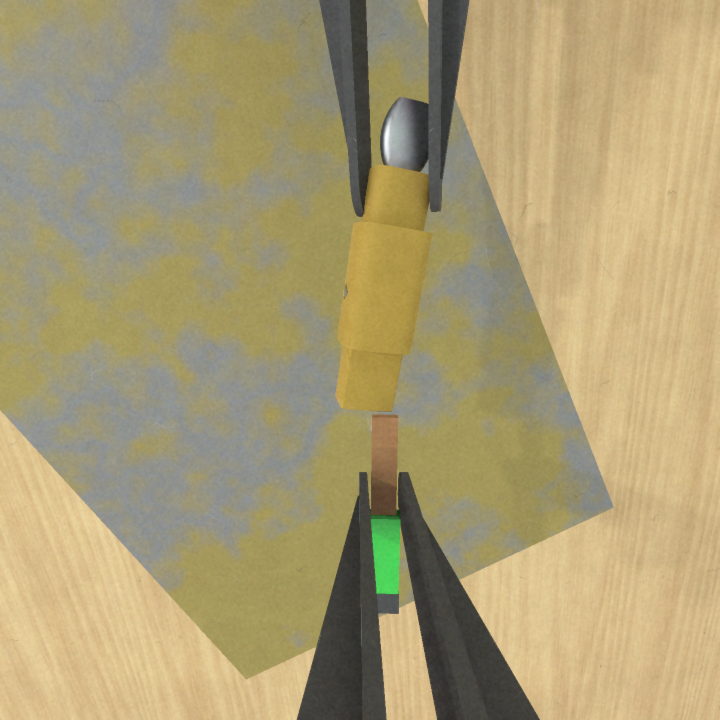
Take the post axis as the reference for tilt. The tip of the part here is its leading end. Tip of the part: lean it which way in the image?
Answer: Right

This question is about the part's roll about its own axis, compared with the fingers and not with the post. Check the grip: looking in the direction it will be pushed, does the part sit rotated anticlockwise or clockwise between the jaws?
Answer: It sits rotated anticlockwise between the jaws.

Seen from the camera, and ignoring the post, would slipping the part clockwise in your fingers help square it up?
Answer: Yes

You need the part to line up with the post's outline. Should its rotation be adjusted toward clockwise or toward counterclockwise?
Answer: It should be adjusted toward clockwise.

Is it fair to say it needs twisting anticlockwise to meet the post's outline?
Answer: No

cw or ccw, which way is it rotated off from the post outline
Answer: ccw

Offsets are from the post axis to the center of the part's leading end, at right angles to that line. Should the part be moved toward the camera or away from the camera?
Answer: toward the camera

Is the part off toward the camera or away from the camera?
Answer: away from the camera

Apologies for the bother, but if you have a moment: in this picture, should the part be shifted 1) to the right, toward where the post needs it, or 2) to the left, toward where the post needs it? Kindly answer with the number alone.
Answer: 1

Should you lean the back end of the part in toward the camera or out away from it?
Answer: away

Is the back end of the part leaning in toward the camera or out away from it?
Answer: toward

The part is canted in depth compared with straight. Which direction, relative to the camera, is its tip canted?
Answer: Away from the camera
